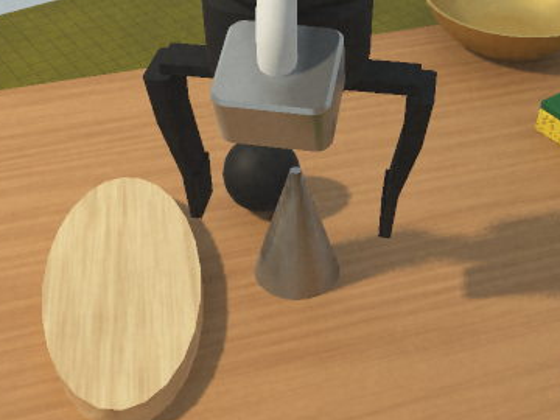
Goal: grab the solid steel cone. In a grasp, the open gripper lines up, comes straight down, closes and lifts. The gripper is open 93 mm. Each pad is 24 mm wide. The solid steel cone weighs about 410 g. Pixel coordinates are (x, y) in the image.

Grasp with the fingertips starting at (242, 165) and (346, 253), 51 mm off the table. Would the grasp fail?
No
